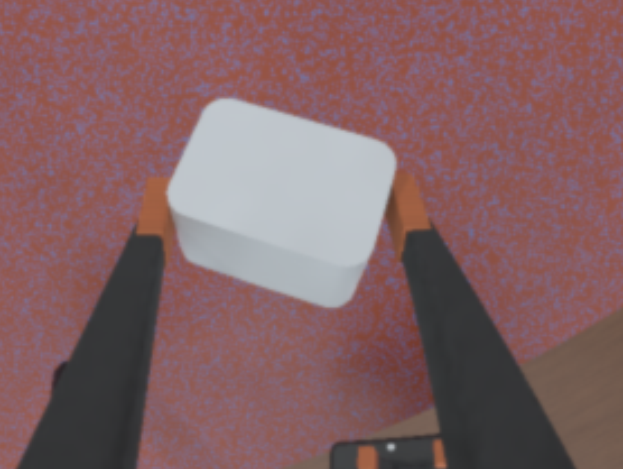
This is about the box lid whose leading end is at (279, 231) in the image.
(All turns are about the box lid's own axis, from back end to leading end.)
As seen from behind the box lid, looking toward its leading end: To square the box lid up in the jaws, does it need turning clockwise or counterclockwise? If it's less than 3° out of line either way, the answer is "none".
Counterclockwise
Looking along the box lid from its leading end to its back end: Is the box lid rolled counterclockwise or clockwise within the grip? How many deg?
Counterclockwise, 20°
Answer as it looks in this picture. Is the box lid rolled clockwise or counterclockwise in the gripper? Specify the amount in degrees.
Clockwise, 20°
